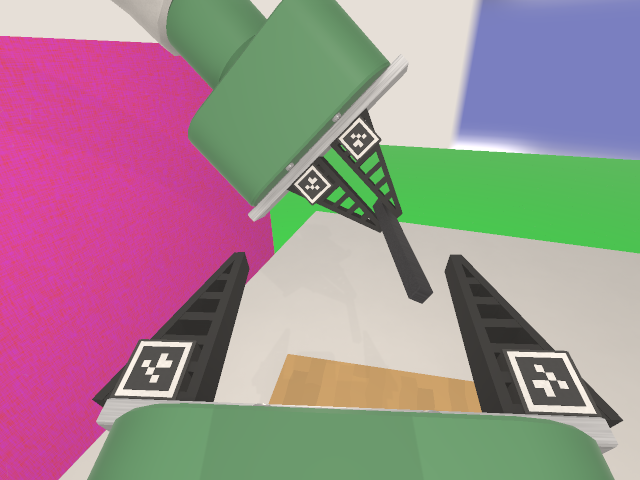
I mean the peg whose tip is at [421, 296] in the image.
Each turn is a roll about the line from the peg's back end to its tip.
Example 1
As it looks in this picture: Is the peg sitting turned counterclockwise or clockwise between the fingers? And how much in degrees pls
Counterclockwise, 16°
